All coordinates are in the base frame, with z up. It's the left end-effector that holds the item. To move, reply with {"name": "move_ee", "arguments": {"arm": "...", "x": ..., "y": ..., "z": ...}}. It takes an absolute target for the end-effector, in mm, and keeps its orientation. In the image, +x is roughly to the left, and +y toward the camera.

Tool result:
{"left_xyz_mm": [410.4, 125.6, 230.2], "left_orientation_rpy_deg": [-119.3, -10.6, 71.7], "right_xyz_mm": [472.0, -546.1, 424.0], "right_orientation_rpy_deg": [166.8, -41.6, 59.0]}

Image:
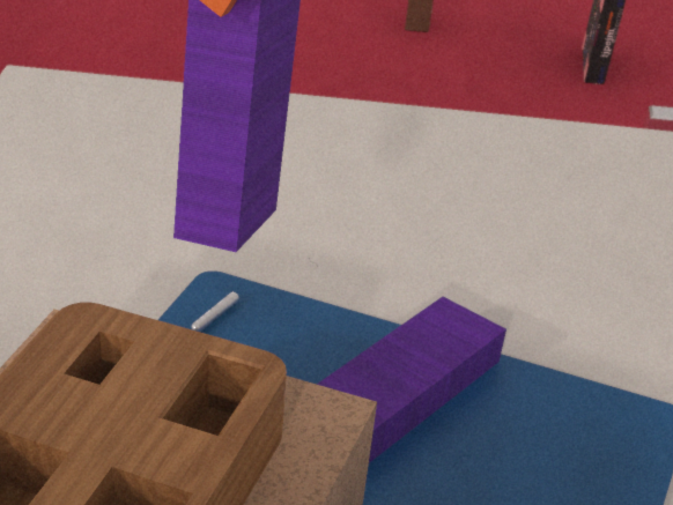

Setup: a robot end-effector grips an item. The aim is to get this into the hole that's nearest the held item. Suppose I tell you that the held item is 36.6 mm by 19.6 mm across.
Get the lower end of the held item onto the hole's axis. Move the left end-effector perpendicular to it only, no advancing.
{"name": "move_ee", "arguments": {"arm": "left", "x": 413.5, "y": 132.3, "z": 230.2}}

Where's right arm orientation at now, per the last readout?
[166.8, -41.6, 59.0]

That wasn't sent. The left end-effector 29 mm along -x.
{"name": "move_ee", "arguments": {"arm": "left", "x": 381.4, "y": 125.6, "z": 230.2}}
